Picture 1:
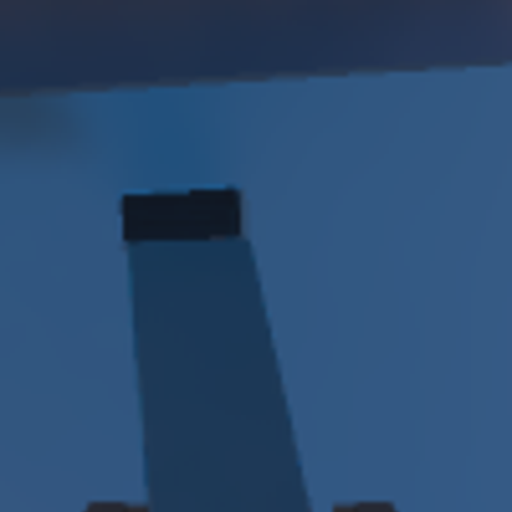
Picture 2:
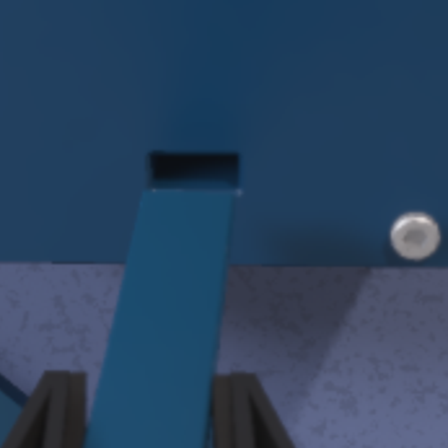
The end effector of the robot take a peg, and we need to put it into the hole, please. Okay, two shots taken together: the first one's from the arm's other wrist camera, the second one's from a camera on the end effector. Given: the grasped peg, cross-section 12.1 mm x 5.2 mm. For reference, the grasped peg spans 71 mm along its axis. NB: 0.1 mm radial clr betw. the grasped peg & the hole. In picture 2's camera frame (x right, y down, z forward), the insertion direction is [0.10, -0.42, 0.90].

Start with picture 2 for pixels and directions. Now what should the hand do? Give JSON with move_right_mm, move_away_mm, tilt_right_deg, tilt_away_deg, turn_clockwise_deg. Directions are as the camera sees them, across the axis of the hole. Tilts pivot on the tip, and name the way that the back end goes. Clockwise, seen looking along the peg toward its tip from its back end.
{"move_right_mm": 0.0, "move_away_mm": 0.0, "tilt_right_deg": 0, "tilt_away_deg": 1, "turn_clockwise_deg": -2}
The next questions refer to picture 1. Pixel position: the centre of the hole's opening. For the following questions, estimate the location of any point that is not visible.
(181, 218)
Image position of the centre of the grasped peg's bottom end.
(189, 265)
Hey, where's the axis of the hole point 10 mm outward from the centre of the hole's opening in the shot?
(188, 255)
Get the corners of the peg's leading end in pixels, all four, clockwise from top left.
(126, 242), (251, 238), (251, 288), (128, 292)
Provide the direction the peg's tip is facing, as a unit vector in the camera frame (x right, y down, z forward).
[-0.09, -0.56, 0.82]
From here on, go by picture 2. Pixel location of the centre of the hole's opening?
(194, 173)
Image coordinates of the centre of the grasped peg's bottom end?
(188, 209)
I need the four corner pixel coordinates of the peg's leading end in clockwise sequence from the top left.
(142, 189), (234, 193), (233, 229), (142, 225)
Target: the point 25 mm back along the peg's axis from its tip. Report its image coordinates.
(174, 290)
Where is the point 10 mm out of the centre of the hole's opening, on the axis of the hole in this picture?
(189, 202)
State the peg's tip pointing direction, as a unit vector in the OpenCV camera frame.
[0.09, -0.40, 0.91]
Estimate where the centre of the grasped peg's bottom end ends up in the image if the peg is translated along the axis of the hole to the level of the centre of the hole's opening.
(194, 173)
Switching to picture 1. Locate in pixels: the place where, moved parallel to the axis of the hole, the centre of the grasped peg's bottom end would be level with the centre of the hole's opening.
(181, 218)
